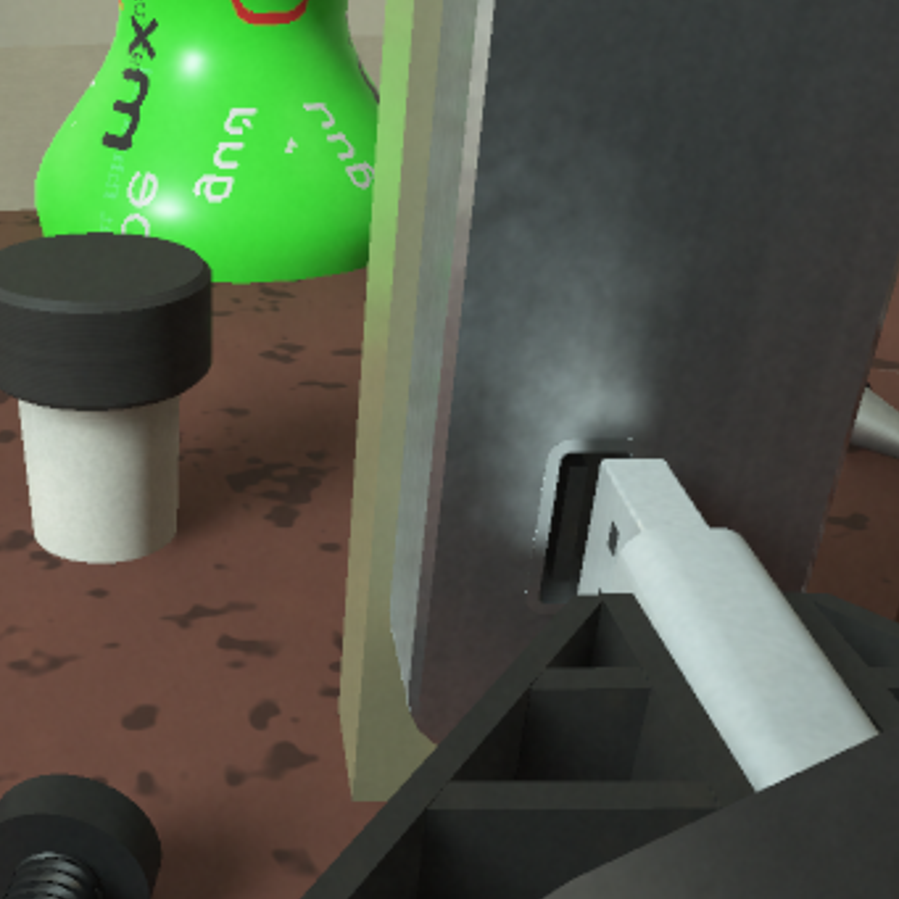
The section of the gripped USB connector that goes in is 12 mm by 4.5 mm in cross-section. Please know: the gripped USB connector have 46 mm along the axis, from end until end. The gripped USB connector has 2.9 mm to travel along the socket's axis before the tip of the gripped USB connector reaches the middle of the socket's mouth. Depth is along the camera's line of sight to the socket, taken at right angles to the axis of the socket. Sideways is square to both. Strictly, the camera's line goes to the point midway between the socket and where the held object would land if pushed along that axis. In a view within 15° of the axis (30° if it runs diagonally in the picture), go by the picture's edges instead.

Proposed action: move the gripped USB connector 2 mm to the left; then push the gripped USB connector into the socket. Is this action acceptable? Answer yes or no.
Yes. It's already straight, so go ahead.

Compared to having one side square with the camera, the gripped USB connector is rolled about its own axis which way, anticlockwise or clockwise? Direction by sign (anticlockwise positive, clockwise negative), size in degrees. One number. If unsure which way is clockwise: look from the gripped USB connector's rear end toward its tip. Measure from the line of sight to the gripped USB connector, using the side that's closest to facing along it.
-33
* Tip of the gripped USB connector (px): (618, 533)
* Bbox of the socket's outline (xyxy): [537, 451, 633, 603]
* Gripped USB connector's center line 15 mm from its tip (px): (678, 645)
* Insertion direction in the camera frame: [-0.01, -0.57, 0.82]
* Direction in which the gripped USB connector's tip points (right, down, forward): [-0.01, -0.57, 0.82]
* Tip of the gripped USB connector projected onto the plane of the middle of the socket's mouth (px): (608, 515)
